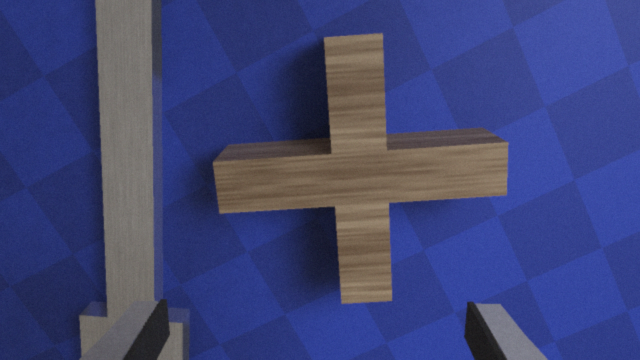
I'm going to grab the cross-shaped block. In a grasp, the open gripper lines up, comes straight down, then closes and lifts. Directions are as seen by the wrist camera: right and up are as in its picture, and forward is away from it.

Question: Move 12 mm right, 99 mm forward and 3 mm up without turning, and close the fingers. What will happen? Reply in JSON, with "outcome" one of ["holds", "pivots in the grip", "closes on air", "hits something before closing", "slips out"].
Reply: {"outcome": "holds"}
